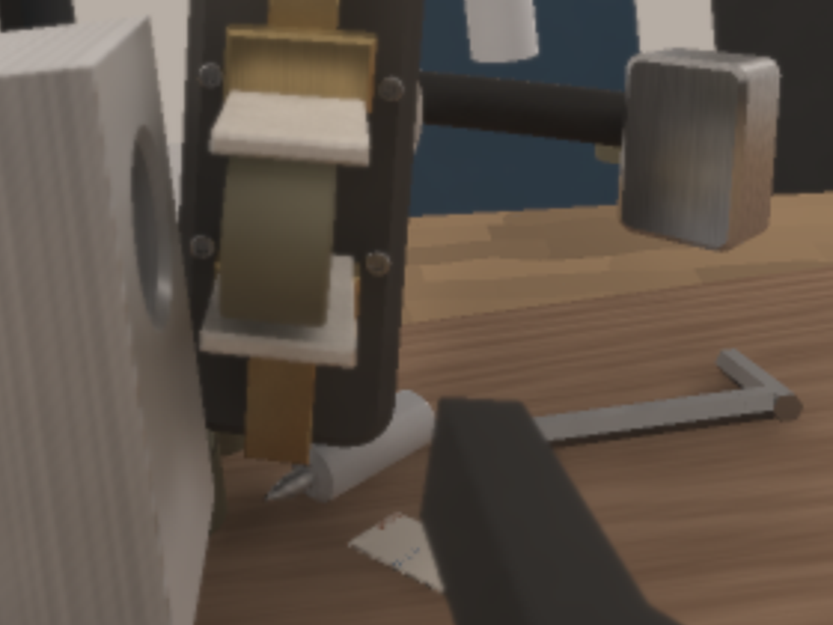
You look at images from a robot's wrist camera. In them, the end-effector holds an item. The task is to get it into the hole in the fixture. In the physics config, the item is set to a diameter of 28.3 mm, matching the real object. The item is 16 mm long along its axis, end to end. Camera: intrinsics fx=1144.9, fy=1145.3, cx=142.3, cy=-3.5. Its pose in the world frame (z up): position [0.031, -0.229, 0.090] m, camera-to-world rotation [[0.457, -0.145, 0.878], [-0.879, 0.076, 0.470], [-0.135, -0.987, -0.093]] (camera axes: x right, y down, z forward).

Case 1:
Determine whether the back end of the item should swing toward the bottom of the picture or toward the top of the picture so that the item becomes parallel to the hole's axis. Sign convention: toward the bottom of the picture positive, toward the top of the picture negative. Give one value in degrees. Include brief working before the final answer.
Leading end at [228, 226]
10 mm back along its center line: [291, 232]
If it were straight, that would be at [290, 221]
The difference has a component of 11.3 px toward the bottom of the picture
At about 6.42 px/mm, that's 11.3 / 6.42 = 1.8 mm
Its back end leans asin(1.8 / 10) = 10° that way, so its leading end points toward the top of the picture
=> -10
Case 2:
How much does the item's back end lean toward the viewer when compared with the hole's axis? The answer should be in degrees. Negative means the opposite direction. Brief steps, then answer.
If it were straight, the item would be seen about 84° from end-on
It's seen about 86° from end-on
Its back end leans 86 - 84 = 2° away from the viewer, so its leading end points toward the viewer
=> -2
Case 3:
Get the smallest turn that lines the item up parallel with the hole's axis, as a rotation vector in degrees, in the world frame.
[-10, -3, 1]
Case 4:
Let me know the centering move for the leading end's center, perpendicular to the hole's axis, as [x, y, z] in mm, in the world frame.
[0.3, 0.1, 0.9]
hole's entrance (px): [152, 226]
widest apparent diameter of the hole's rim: 183 px
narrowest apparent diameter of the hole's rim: 32 px
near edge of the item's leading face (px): [221, 227]
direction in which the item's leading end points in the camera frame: [-0.99, -0.06, 0.16]
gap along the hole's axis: 12.4 mm
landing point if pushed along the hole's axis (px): [153, 233]
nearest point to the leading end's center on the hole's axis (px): [228, 220]
